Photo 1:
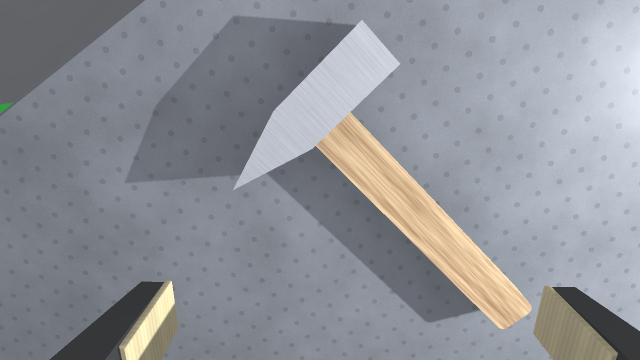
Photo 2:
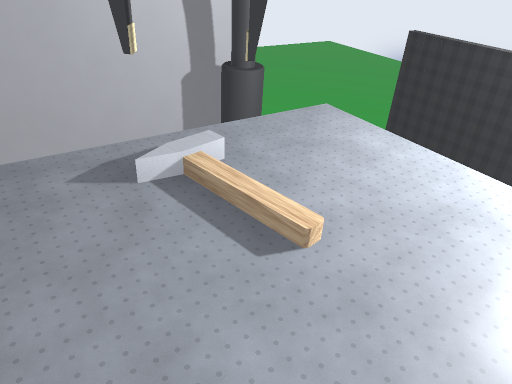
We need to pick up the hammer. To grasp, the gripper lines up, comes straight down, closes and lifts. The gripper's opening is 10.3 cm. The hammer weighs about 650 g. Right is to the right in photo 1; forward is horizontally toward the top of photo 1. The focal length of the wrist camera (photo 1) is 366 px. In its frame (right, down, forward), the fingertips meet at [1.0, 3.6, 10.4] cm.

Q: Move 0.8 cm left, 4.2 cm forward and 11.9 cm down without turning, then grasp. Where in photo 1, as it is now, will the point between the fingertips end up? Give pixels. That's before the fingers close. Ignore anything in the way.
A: [326, 106]

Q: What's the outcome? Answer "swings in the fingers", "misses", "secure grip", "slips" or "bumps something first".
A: secure grip
